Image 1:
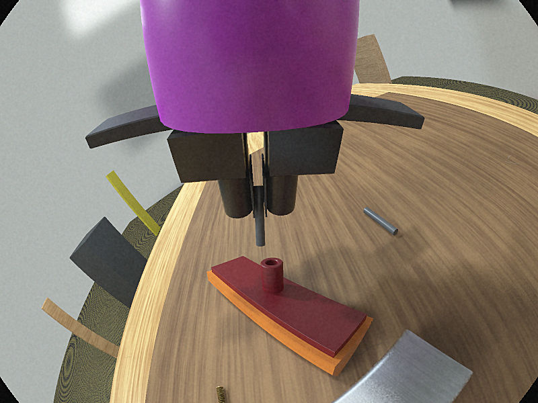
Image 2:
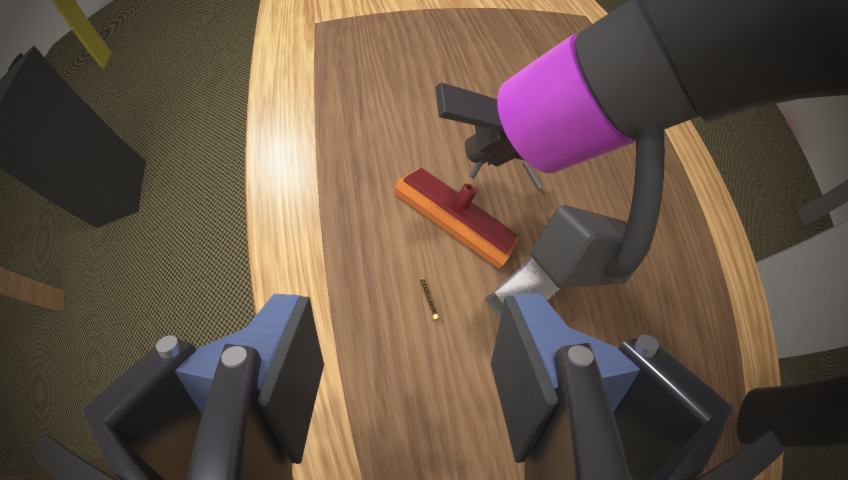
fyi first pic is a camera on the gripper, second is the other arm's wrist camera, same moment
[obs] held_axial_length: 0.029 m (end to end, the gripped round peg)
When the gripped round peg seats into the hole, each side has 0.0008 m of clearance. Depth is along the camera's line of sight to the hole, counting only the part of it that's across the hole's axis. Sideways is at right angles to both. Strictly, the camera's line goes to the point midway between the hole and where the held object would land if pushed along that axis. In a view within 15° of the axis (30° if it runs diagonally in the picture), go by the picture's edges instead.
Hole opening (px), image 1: (271, 262)
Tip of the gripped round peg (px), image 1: (260, 244)
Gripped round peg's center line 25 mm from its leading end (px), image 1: (258, 194)
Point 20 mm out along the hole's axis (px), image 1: (269, 225)
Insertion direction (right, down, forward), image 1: [0.05, 0.98, 0.18]
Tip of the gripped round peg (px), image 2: (471, 176)
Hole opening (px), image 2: (470, 188)
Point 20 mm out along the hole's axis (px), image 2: (482, 167)
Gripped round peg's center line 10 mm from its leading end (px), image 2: (478, 165)
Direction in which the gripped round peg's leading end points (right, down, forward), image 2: [-0.37, 0.70, 0.61]
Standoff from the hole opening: 10.2 mm
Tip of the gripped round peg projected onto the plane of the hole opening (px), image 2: (465, 187)
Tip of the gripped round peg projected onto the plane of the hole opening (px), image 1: (262, 262)

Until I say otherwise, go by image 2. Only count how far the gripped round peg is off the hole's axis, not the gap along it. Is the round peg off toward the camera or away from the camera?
toward the camera

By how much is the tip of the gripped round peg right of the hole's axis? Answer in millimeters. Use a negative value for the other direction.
-3.6

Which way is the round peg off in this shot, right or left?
It's off to the left.
